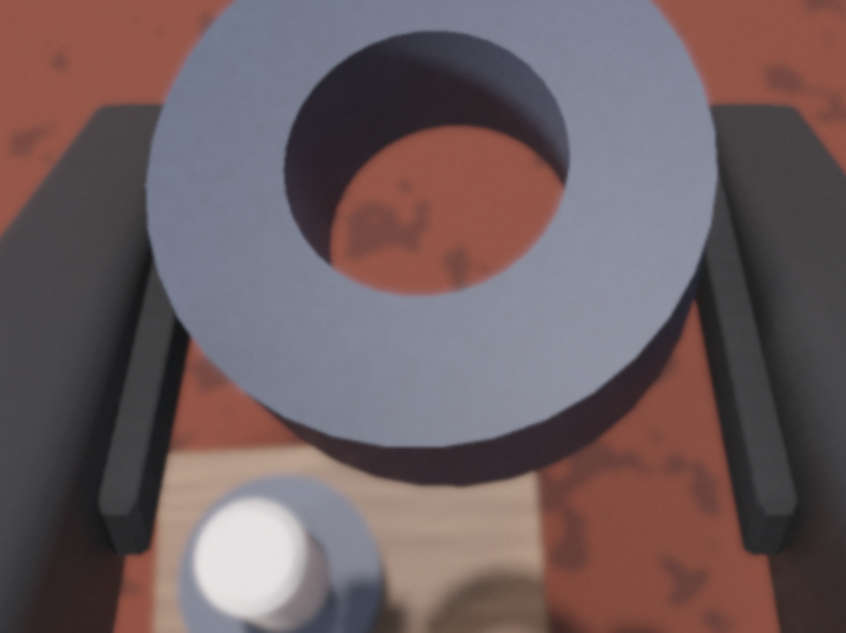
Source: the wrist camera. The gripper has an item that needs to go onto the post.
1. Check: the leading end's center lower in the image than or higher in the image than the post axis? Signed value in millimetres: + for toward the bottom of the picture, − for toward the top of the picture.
-8.3

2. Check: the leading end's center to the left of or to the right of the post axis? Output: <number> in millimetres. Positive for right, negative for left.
+23.0

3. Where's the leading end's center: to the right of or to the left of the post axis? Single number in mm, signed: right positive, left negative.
+23.0

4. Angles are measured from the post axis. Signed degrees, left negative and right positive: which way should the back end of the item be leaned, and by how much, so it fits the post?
+7°

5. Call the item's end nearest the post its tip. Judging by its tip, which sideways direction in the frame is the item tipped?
Right
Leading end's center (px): (452, 238)
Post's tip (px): (249, 555)
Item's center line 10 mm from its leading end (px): (429, 170)
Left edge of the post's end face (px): (207, 555)
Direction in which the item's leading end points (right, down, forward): [0.12, 0.41, 0.90]

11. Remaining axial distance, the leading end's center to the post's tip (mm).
Can't tell exactly when looking along the axis: probably 82 to 99 mm. A side view would help.
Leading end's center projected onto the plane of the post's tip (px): (449, 481)
